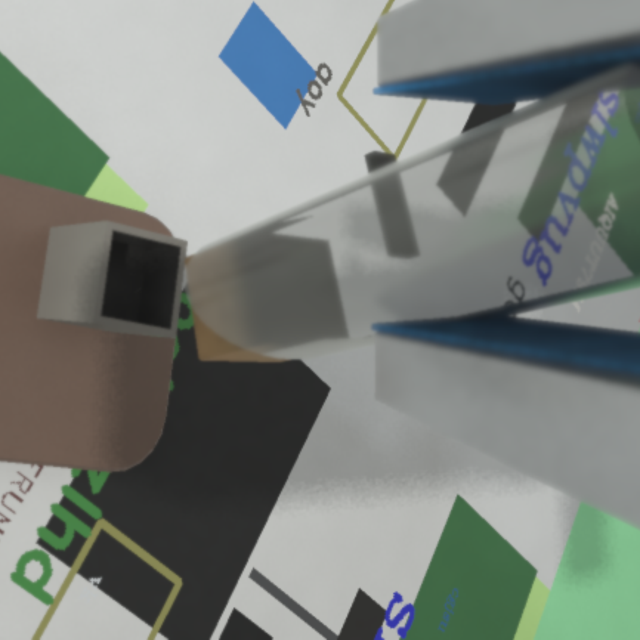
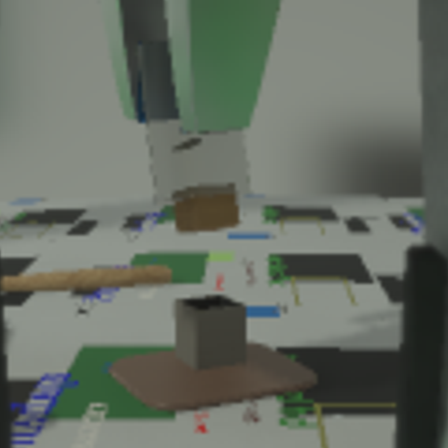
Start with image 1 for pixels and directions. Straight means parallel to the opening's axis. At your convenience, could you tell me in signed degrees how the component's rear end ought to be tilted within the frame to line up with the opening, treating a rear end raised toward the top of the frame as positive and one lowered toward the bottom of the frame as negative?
-14.7°
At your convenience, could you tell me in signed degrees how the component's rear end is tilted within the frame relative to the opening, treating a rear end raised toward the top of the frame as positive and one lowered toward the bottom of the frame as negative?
+14.7°
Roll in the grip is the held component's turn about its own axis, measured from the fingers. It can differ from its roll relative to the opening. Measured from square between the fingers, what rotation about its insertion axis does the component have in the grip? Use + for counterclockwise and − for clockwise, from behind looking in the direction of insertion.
-6.2°
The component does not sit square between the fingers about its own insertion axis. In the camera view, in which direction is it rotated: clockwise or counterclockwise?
Clockwise
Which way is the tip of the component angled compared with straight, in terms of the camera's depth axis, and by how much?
Toward the camera, 2.1°
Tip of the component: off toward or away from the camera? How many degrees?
Toward, 2.1°
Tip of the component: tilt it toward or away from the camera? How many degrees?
Away, 2.1°
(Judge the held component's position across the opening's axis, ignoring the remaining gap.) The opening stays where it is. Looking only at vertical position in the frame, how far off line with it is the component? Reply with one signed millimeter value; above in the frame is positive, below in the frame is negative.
-4.1 mm
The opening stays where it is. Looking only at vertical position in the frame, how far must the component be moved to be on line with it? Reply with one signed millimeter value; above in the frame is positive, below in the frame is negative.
+4.1 mm
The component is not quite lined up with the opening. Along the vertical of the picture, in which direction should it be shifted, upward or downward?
Upward
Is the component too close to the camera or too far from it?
Too close
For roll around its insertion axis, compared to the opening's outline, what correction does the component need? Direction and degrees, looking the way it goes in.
Clockwise 6.7°
